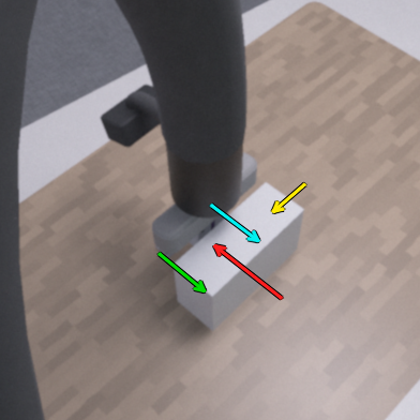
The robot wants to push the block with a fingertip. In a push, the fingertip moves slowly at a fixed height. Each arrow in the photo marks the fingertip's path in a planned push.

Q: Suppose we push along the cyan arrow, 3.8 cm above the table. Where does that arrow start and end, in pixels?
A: From [211, 205] to [258, 240]

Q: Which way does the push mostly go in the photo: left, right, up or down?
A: right

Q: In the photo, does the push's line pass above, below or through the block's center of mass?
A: Above it

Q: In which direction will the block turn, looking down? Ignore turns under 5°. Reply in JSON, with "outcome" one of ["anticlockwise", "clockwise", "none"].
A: {"outcome": "clockwise"}
